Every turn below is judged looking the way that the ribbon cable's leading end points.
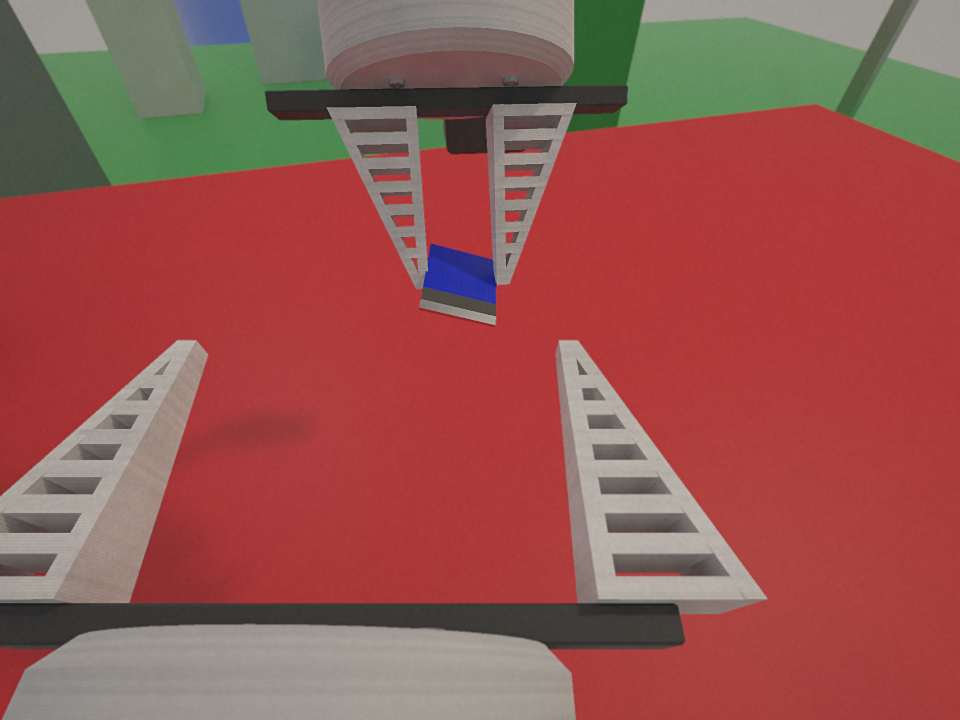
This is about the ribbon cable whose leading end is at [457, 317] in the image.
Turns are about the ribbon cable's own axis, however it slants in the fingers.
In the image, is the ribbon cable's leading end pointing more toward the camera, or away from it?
Toward
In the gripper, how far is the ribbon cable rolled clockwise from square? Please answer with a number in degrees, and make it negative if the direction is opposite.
-15
